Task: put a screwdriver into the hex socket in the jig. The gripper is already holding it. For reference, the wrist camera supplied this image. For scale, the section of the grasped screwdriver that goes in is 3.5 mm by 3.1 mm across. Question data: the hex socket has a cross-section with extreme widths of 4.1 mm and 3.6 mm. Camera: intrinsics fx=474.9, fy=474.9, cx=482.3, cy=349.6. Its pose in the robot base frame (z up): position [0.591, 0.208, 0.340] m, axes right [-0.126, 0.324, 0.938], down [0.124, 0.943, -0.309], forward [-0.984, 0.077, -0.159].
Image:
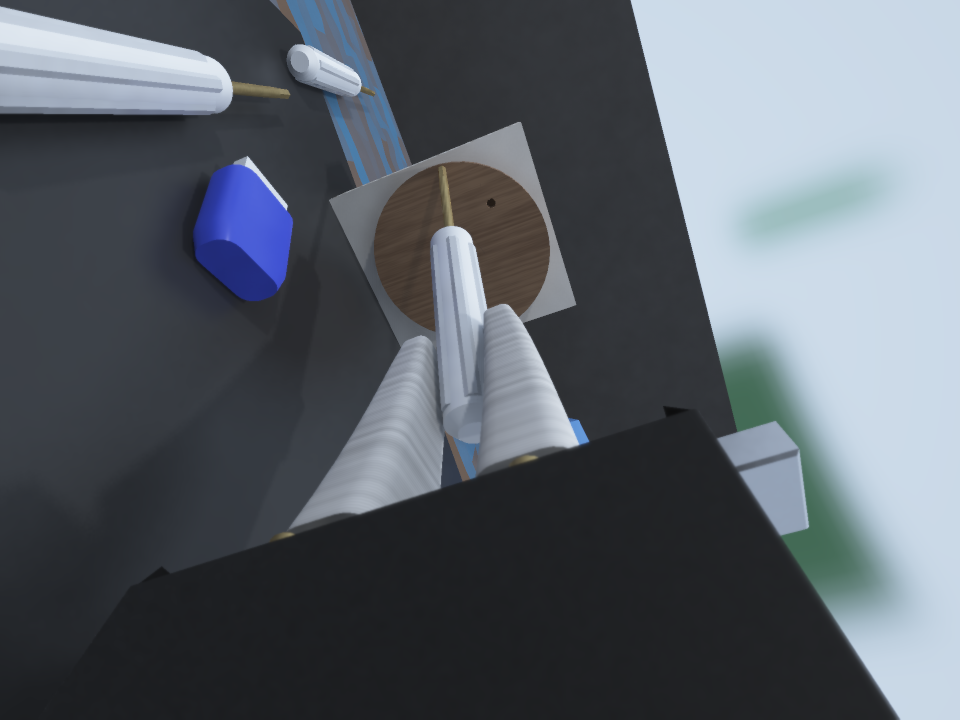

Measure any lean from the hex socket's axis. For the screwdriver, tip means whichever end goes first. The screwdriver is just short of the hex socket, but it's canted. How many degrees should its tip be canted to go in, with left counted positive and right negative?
-7°
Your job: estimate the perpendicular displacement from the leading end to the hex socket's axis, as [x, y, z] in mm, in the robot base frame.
[-6.7, 18.9, 14.6]
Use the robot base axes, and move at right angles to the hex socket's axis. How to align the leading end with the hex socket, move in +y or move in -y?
+y
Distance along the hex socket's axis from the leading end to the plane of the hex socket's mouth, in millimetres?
Unclear when looking along the axis: probably 0 to 14 mm. A side view would help.
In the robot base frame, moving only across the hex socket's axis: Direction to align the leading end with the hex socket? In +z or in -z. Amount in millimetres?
+z, 14.6 mm
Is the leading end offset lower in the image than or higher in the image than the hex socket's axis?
Higher
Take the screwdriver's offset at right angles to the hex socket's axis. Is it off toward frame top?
Yes
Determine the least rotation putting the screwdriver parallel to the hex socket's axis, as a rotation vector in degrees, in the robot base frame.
[0, 0, -21]
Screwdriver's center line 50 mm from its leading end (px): (450,233)
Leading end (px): (441,169)
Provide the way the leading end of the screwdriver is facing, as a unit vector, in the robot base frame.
[-0.76, -0.65, 0.00]
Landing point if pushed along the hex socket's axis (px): (441,169)
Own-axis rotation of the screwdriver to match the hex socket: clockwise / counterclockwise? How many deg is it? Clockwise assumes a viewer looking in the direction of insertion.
Hard to tell from this view: probably between 13° clockwise and 15° counterclockwise. I'd look again from closer, or from another side.
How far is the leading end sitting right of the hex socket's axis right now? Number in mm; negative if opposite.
-20.7
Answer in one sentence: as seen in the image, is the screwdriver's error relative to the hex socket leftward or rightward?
Its error is leftward.
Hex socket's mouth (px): (491,203)
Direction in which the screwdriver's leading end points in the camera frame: [-0.12, -0.70, 0.70]
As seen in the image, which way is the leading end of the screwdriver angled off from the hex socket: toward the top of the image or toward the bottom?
top
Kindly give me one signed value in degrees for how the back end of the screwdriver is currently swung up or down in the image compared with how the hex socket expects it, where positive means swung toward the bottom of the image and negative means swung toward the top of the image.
+20°
